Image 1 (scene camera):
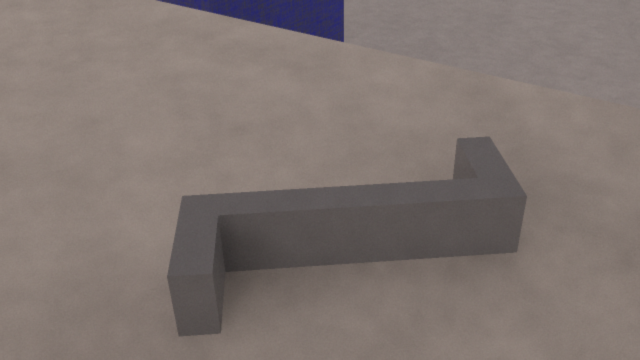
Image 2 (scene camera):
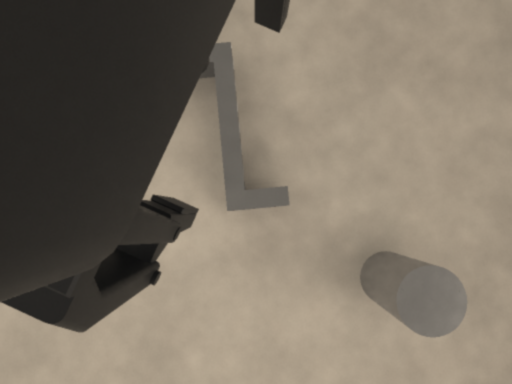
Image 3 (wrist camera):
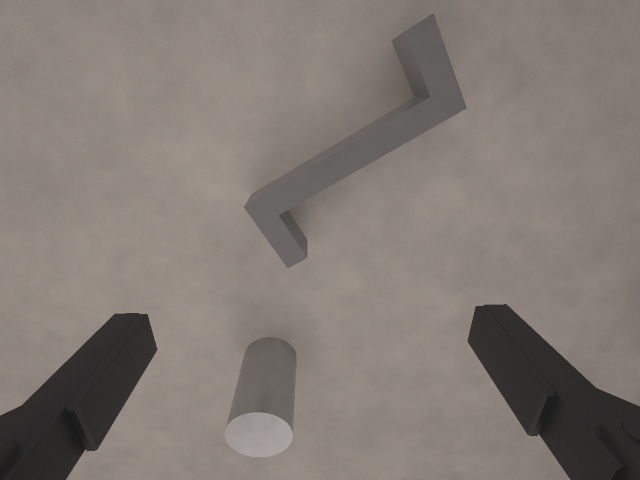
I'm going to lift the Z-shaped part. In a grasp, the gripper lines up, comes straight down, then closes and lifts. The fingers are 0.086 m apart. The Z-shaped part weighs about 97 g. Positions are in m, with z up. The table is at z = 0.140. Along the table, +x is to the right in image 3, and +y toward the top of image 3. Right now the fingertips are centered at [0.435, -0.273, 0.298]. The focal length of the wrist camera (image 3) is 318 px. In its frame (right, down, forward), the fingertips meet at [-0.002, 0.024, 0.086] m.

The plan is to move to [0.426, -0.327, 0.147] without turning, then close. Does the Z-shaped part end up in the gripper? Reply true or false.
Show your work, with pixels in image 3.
Open fingertips: [244, 256] and [355, 253]
Their height above the table: 0.007 m
Way in: clear.
The fingers overlap it by 0.023 m from their tips.
They meet a corner or a slope.
That's too steep for friction to hold.
Answer: false

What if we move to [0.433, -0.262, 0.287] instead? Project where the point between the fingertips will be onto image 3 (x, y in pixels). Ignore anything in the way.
[304, 269]

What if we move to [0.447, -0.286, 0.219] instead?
[334, 244]

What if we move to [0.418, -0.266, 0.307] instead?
[239, 327]

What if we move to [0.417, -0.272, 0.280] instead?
[255, 288]
